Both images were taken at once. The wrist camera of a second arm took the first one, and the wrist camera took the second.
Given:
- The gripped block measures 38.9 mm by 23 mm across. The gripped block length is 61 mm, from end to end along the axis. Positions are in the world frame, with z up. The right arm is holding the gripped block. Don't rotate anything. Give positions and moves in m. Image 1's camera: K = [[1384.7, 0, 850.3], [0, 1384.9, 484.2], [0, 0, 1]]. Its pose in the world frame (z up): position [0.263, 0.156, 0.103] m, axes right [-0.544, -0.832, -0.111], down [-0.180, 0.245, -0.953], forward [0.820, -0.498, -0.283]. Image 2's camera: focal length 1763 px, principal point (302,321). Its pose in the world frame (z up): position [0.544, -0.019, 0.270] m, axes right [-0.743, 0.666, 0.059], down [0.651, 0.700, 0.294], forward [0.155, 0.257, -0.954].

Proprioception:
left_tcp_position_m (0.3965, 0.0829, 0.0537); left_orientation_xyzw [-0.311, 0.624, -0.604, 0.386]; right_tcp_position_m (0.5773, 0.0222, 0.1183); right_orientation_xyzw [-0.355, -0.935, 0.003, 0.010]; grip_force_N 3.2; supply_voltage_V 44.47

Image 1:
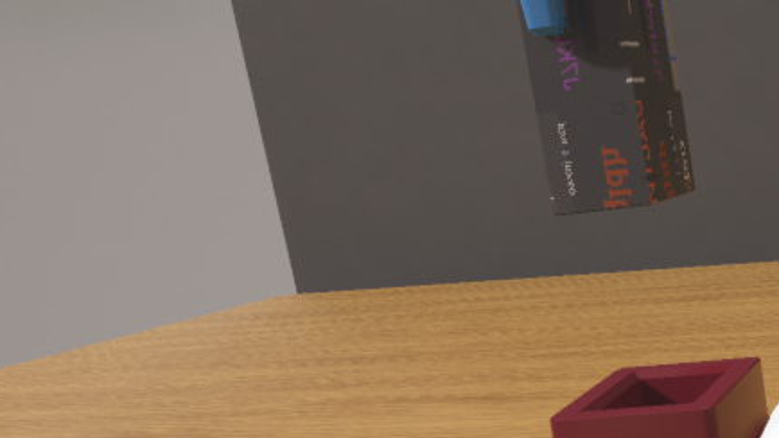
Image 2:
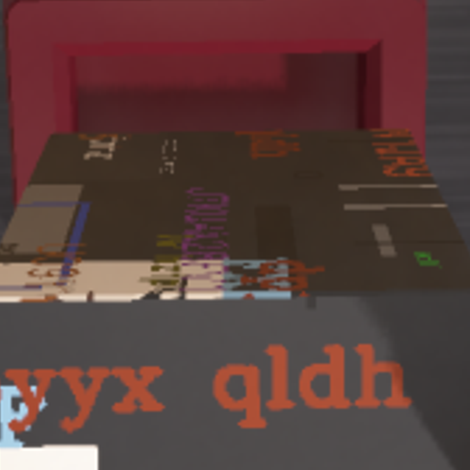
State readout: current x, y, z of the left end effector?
(0.3965, 0.0829, 0.0537)
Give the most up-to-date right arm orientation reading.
[-0.355, -0.935, 0.003, 0.010]
